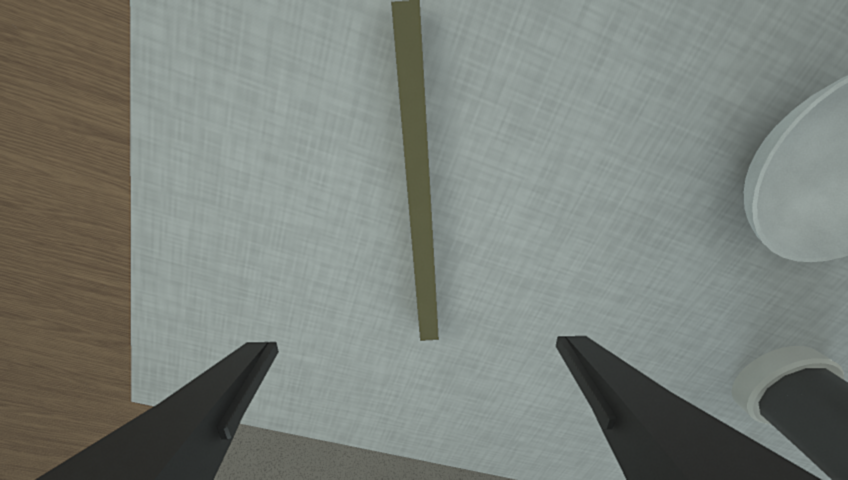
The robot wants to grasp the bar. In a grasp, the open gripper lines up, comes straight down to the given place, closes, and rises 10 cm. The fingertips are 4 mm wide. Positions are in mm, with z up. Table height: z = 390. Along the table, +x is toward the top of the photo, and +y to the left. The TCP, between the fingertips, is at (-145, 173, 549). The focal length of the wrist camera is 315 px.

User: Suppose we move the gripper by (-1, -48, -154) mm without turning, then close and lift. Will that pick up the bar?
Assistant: No.

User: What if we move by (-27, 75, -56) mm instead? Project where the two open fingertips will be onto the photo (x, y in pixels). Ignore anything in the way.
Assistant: (183, 312) and (356, 309)

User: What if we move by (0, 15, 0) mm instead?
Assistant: (230, 346) and (509, 341)

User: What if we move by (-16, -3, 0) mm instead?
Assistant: (294, 383) and (555, 377)

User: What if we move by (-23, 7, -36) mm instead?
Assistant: (303, 330) and (498, 326)

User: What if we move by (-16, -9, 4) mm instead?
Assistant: (310, 394) and (581, 388)

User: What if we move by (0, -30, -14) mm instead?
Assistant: (380, 317) and (623, 313)

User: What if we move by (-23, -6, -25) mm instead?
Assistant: (328, 345) and (537, 341)

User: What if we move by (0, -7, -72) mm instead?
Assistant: (347, 248) and (512, 246)
